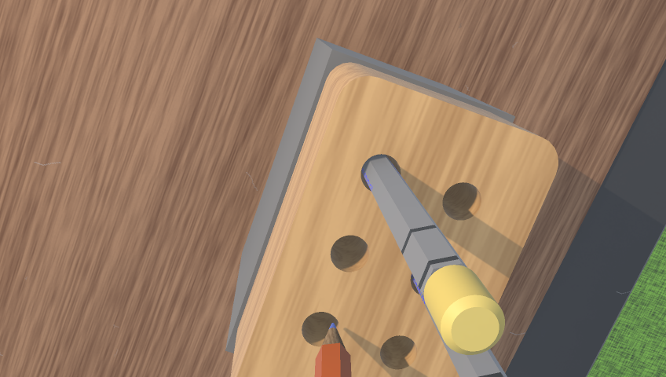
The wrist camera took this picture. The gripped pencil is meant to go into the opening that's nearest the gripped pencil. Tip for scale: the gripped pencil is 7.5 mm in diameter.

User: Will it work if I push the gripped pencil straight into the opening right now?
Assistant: Not yet. Tilt the gripped pencil's tail end 5° right and 4° towards the camera, pivoting on its leading end. Shift the gripped pencil 3.0 mm left and 1.8 mm away from the camera. Then guide it straight in.
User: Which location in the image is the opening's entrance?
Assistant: (320, 329)
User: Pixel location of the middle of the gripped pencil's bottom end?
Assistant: (332, 324)
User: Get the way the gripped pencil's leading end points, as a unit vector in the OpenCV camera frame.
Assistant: [0.00, -0.33, 0.94]
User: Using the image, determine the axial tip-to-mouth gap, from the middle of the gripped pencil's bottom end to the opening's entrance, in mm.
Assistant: 2.0 mm
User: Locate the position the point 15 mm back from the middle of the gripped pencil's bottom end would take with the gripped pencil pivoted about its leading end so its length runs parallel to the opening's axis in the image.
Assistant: (338, 356)
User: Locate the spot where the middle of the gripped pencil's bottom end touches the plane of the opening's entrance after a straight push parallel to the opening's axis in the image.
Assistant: (332, 320)
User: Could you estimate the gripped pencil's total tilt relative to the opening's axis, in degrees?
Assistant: 6°
